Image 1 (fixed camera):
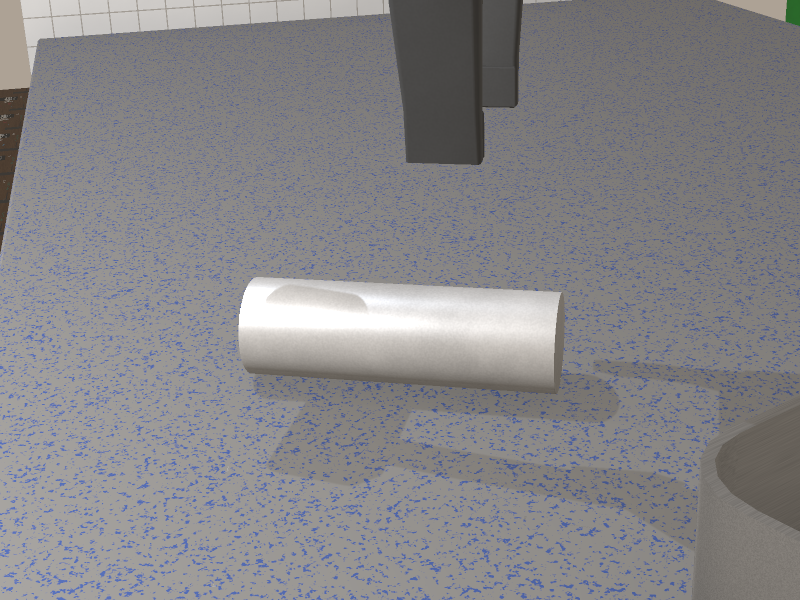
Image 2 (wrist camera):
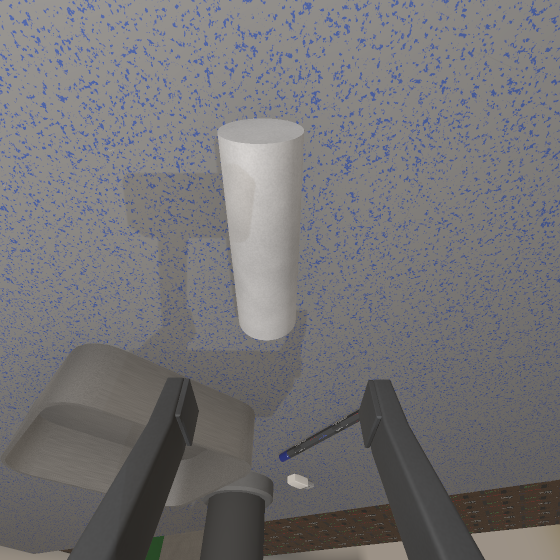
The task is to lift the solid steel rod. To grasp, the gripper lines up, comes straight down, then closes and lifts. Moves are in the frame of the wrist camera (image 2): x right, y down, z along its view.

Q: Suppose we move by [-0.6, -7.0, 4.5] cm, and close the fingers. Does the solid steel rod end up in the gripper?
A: Yes

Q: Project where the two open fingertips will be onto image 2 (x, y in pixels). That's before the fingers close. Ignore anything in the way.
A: [205, 231] and [329, 232]

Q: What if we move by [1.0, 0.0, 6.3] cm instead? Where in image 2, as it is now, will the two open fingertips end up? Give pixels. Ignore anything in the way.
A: [239, 357] and [352, 358]

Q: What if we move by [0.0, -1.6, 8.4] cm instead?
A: [228, 324] and [330, 325]
